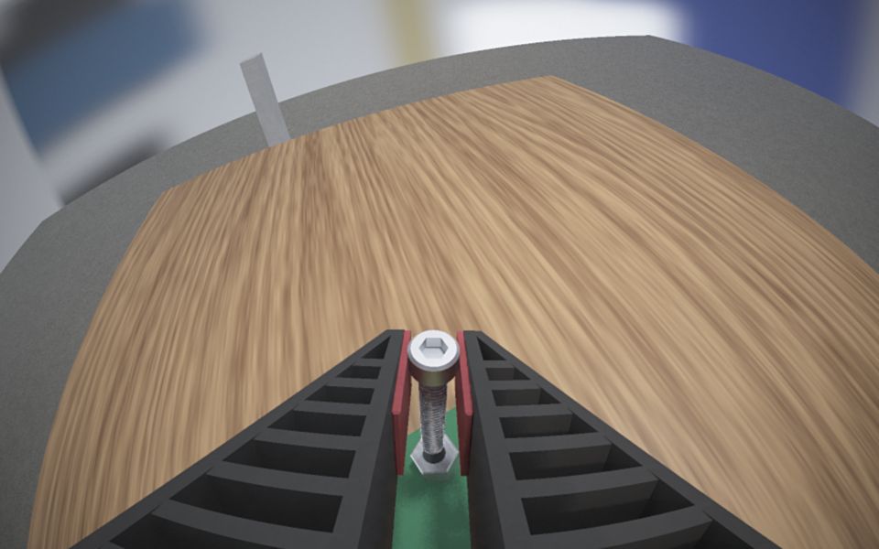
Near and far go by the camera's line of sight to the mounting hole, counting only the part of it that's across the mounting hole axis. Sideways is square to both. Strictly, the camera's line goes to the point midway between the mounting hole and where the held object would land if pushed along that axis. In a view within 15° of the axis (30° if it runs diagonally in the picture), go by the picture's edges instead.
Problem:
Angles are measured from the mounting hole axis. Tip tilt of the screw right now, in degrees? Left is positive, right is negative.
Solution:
+9°
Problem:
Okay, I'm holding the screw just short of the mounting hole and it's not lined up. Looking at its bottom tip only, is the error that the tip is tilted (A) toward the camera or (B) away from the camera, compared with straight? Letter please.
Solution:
B
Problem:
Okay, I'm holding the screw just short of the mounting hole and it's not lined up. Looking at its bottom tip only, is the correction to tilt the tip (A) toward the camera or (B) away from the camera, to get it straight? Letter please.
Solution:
A
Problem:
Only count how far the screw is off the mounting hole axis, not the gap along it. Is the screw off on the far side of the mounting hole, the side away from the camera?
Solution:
No
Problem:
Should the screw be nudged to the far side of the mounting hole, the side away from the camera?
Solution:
Yes
